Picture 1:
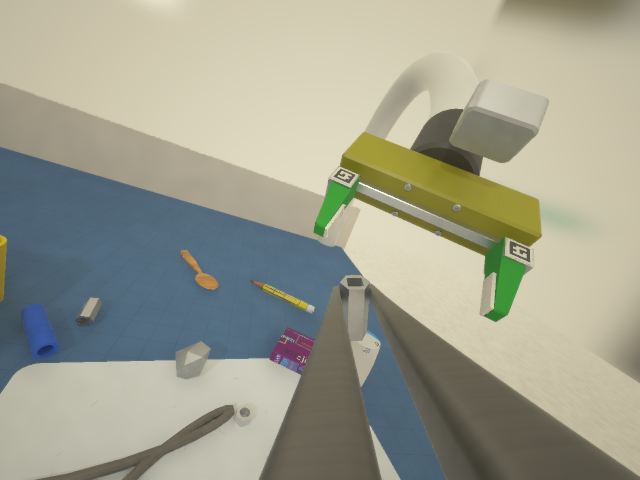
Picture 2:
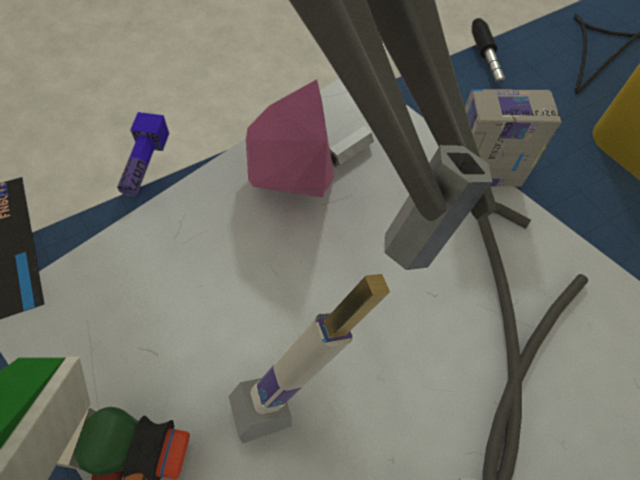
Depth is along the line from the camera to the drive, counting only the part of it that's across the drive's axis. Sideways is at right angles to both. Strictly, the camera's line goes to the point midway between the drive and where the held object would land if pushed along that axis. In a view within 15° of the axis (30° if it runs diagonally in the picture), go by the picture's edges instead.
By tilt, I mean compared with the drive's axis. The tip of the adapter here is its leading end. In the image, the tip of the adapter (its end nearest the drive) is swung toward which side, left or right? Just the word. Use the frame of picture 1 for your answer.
left

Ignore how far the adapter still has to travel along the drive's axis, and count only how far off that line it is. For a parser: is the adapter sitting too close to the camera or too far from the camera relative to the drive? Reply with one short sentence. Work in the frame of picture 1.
It is too far from the camera.

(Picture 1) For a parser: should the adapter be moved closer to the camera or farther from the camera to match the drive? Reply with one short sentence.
It should be moved closer to the camera.

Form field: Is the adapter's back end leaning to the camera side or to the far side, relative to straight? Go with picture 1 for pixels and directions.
The back end leans 7° to the camera side.

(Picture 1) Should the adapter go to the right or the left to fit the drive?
It should go to the left.

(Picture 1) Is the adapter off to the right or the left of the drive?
It's off to the right.
